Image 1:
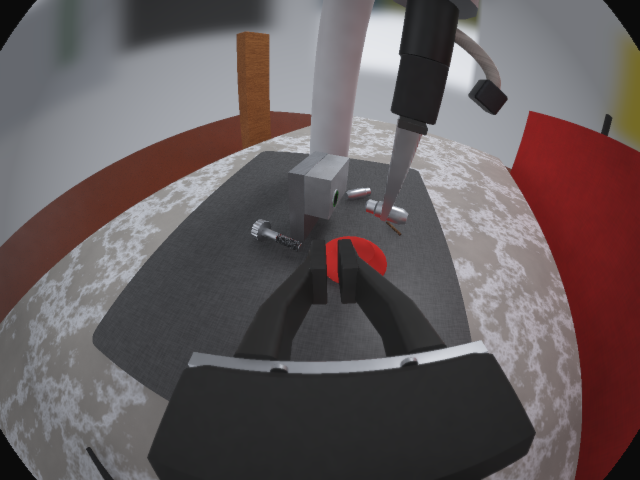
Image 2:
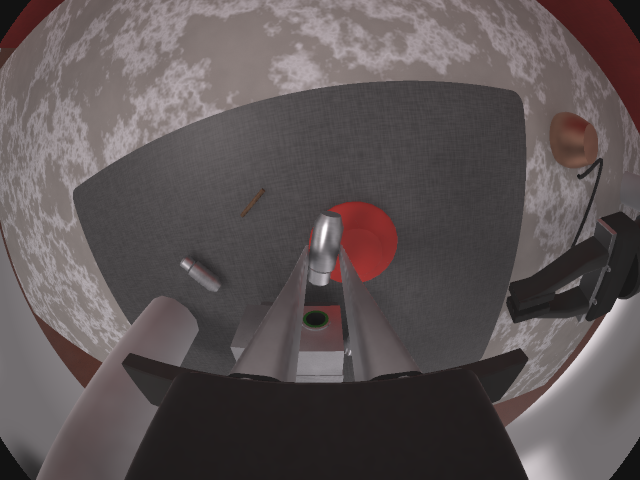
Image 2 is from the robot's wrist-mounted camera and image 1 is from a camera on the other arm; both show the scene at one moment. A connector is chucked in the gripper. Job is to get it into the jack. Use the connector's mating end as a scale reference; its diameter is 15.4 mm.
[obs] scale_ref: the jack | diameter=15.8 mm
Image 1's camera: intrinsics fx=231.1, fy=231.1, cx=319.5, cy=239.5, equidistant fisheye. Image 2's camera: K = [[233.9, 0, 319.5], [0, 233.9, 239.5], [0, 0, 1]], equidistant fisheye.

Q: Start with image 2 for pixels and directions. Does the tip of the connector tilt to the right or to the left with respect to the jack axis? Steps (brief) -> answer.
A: Tip at [318, 281]
30 mm back along its center line: [325, 243]
If it were straight, that would be at [316, 242]
The difference has a component of 8.7 px to the right
At about 1.57 px/mm, that's 8.7 / 1.57 = 5.5 mm
Its rear end leans asin(5.5 / 30) = 11° that way, so its tip points to the left
Answer: Left

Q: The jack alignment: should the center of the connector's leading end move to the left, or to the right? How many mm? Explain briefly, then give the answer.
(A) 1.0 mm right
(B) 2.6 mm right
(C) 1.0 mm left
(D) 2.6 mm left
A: Tip at [318, 281], jack at [315, 318]
Gap along the axis ≈ 38.0 mm
Pushed straight in, it lands at [319, 321]
Its miss has a component of 3.3 px to the right
Scale that way ≈ 1.26 px/mm
Offset = 3.3 / 1.26 = 2.6 mm
Answer: D

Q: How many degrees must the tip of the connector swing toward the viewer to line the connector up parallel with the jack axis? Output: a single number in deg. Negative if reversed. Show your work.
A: Tip at [318, 281]
30 mm back along its center line: [325, 243]
If it were straight, that would be at [316, 242]
The difference has a component of 0.2 px toward the viewer
At about 0.65 px/mm, that's 0.2 / 0.65 = 0.3 mm
Its rear end leans asin(0.3 / 30) = 1° that way, so its tip points away from the viewer
Answer: 1
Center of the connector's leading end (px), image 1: [366, 204]
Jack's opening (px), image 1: [335, 198]
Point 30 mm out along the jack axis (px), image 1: [360, 204]
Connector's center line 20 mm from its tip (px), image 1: [382, 210]
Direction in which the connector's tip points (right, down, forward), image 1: [-0.86, -0.35, 0.37]
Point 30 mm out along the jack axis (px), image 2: [314, 288]
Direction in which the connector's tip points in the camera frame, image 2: [-0.16, 0.90, 0.40]
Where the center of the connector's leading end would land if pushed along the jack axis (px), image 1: [335, 197]
